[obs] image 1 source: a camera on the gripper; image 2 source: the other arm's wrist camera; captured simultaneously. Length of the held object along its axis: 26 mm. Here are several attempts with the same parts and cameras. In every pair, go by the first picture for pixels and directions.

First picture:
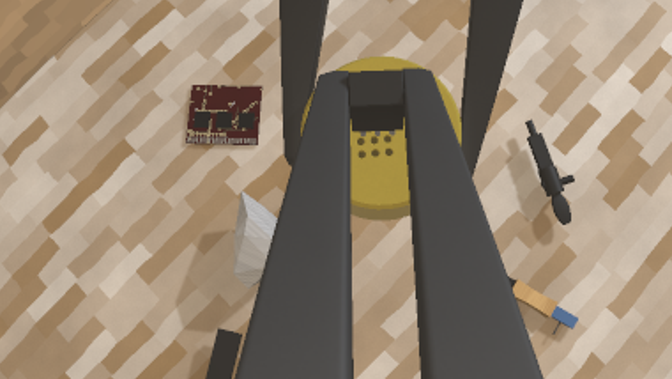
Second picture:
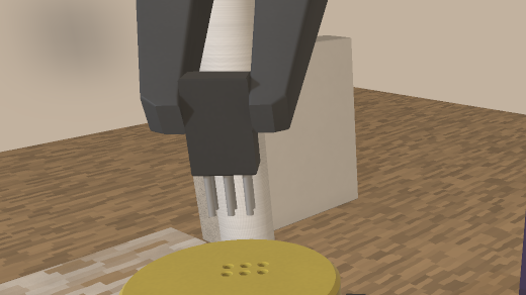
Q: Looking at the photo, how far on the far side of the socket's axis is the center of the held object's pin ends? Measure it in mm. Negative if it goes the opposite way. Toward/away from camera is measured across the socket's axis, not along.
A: 1
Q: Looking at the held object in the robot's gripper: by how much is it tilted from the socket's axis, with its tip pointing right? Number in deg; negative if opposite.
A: 0
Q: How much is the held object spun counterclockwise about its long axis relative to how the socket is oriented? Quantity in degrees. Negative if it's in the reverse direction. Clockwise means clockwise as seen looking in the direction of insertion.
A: -3
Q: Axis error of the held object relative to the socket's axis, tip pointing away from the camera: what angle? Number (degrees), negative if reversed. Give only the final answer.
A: 0
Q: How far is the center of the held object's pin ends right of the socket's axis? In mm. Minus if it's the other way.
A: 1
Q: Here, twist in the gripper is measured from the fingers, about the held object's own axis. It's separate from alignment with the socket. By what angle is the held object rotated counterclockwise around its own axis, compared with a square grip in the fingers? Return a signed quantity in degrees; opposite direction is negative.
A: 0
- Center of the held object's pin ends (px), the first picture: (377, 126)
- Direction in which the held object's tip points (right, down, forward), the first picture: [0.01, 0.26, 0.96]

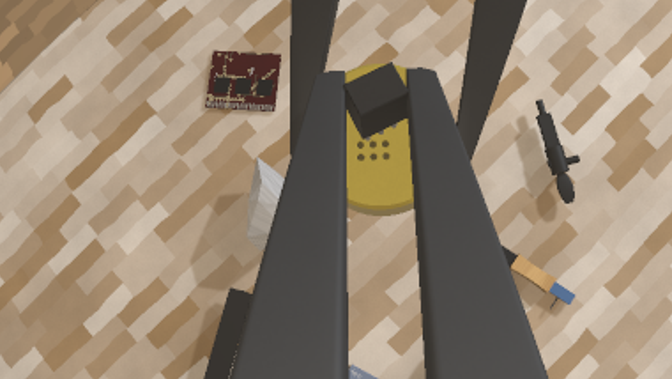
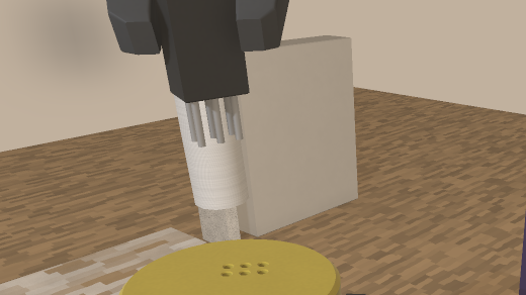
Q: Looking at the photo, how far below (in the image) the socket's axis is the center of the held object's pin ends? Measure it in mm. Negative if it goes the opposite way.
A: 0
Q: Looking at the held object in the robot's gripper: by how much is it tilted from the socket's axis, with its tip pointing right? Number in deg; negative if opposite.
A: -1
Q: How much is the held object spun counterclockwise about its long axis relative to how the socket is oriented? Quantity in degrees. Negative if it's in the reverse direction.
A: 25
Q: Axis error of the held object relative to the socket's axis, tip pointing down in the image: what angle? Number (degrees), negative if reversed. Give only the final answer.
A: 4
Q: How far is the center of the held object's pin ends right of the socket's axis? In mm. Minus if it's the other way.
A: 2
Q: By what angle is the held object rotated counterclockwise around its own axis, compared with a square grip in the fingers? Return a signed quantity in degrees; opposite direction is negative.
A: 25
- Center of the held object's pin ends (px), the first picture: (377, 125)
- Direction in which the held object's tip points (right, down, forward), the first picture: [0.01, 0.25, 0.97]

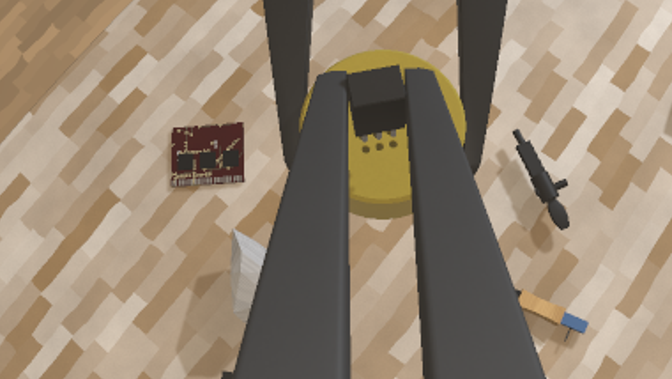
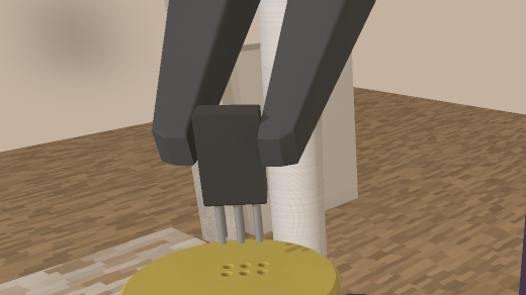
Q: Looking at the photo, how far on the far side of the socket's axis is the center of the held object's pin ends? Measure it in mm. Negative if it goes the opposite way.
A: 0
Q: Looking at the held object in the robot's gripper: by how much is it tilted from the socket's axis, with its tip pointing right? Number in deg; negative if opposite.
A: 0
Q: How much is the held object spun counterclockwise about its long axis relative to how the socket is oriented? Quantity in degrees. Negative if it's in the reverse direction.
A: 0
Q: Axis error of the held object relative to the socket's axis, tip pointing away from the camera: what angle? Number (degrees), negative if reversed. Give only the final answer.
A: 0
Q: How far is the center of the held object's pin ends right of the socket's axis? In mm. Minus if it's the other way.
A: 0
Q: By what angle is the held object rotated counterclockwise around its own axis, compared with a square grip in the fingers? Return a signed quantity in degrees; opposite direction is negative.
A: 9
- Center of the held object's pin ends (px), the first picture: (377, 130)
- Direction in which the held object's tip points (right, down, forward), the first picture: [0.01, 0.32, 0.95]

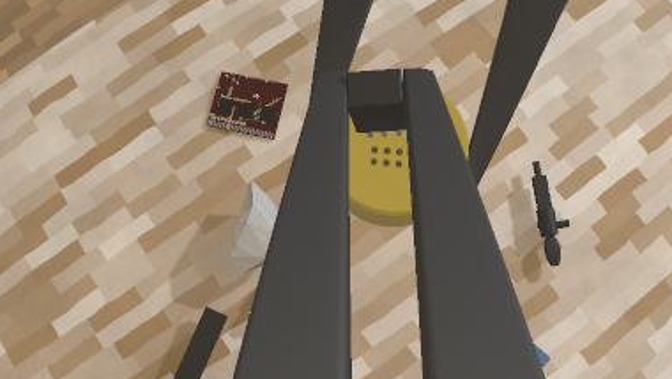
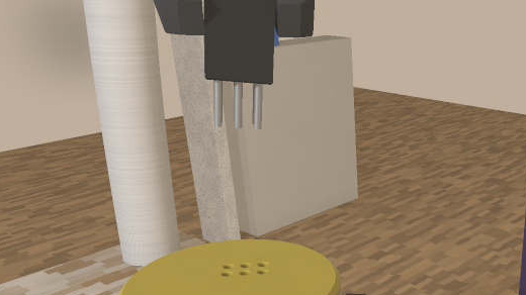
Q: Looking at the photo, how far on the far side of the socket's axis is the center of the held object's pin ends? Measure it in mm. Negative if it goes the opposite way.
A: -2
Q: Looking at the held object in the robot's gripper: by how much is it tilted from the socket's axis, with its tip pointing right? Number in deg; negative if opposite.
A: 7
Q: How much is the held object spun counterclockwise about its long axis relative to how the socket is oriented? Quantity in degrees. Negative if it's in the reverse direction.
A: 7
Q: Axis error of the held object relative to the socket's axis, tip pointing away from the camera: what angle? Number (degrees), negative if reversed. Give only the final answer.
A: 1
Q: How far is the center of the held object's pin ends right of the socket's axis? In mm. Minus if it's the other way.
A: -1
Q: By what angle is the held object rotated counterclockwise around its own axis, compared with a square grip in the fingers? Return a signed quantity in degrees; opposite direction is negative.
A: 0
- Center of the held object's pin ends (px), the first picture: (384, 127)
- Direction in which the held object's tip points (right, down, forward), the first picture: [0.09, 0.28, 0.96]

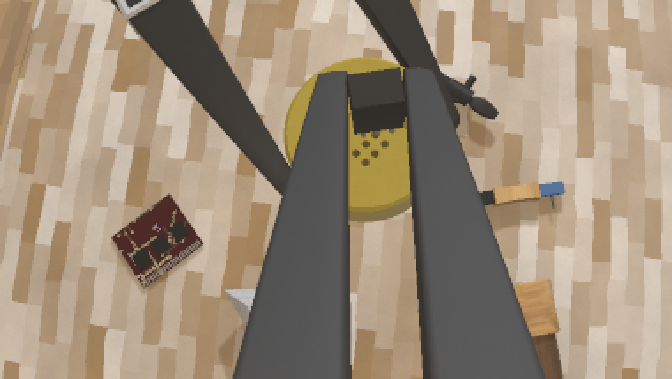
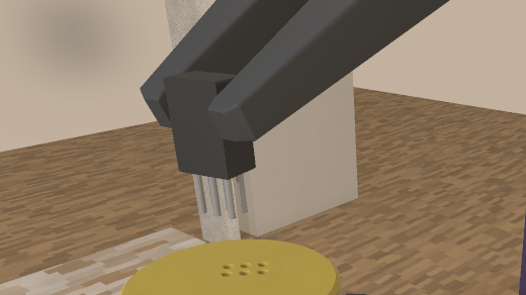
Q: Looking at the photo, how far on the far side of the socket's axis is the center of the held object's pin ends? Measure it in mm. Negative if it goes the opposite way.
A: 2
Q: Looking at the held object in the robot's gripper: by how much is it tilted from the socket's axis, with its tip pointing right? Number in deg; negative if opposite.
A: -1
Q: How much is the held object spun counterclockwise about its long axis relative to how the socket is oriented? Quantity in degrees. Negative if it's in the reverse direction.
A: -35
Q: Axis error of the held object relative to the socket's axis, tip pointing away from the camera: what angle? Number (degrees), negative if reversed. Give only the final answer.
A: 0
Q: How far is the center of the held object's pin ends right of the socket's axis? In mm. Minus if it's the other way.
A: 2
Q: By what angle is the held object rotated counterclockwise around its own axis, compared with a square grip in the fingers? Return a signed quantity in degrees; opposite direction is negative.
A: 7
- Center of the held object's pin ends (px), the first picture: (376, 126)
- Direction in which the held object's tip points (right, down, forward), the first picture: [0.00, 0.26, 0.97]

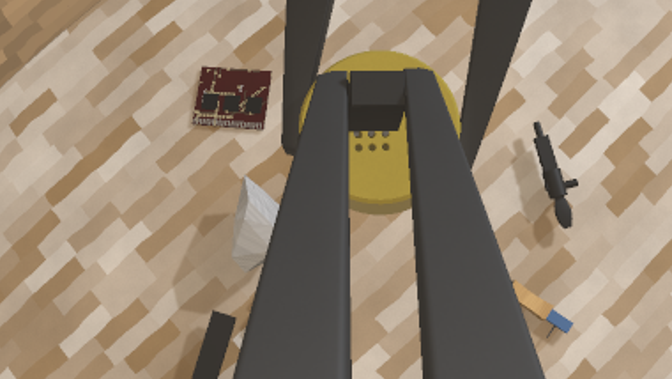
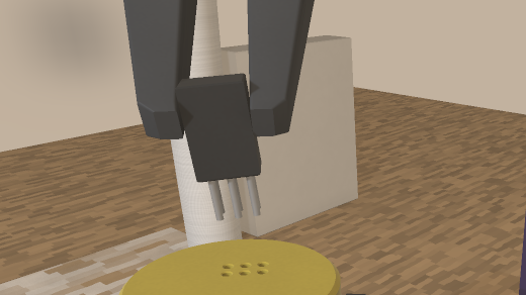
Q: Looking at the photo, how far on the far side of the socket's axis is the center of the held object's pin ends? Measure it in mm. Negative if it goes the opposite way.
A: 0
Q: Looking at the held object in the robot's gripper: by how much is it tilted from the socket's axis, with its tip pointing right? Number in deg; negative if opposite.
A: -5
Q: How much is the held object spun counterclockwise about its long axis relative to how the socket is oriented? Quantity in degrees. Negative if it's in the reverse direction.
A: 1
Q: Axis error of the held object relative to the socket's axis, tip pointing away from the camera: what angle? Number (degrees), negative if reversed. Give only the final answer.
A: 0
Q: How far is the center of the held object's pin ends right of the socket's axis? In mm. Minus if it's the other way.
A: 0
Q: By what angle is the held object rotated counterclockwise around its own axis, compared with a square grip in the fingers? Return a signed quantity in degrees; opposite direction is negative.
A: 0
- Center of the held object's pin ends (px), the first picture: (370, 126)
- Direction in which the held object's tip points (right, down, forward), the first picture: [-0.07, 0.26, 0.96]
